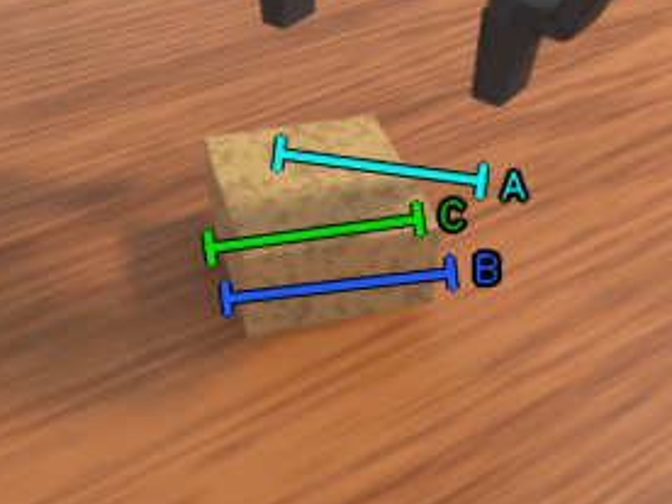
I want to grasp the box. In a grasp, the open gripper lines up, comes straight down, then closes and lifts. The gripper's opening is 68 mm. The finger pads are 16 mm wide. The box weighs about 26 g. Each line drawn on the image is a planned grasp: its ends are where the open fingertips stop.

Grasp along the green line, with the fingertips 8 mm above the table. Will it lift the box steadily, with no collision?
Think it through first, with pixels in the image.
Open fingertips: (209, 248) and (418, 219)
Way in: clear.
The fingers overlap it by 21 mm from their tips.
Width at the pads: 56 mm
Once gripped, the pads press on it head-on.
Weight: about 26 g
Center of mass: (314, 217), 1 mm horizontally from the middle of where it's gripped
The pads can hold that.
Answer: Yes
